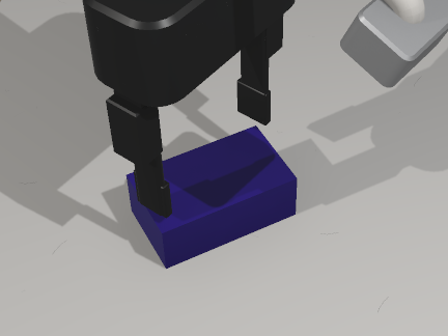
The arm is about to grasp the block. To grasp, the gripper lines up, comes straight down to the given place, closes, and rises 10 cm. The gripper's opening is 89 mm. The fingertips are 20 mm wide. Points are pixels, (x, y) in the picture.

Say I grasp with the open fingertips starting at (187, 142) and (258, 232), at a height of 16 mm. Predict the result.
It's held firmly, and lifts cleanly.
